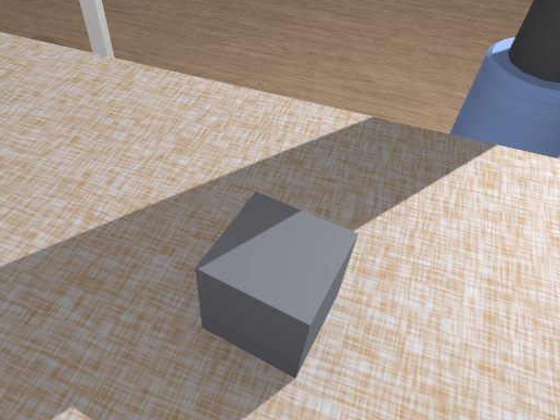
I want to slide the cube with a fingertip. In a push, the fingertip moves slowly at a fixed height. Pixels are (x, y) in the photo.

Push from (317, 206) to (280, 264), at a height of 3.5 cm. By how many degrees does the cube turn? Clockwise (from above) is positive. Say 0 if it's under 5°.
0
